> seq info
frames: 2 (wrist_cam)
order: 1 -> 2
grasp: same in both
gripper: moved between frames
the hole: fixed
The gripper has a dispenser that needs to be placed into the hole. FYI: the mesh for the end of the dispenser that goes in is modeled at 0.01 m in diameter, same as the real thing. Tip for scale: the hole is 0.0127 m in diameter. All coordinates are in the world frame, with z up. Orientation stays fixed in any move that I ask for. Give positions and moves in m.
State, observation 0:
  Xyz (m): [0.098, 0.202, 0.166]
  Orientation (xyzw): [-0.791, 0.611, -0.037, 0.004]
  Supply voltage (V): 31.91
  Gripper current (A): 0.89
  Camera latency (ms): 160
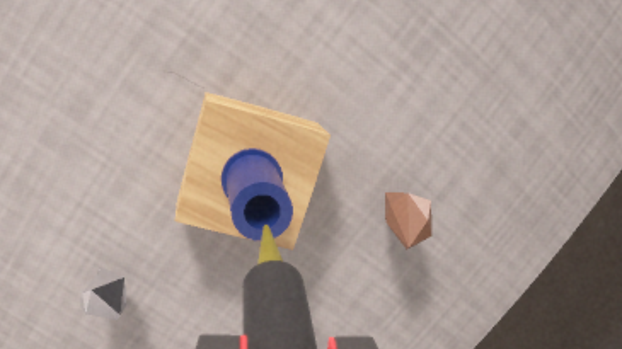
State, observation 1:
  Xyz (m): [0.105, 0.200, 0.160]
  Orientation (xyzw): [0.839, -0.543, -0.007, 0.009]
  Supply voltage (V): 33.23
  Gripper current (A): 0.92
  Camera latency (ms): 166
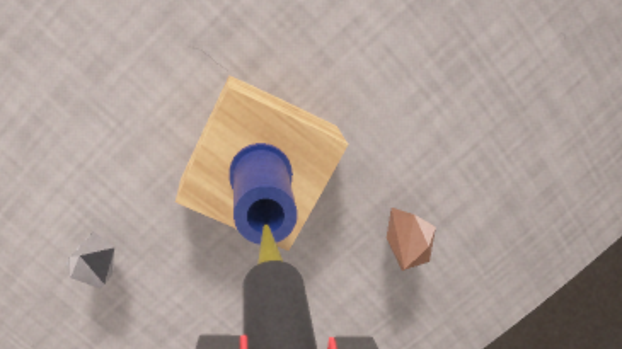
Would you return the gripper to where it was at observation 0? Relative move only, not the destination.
[-0.007, 0.002, 0.006]
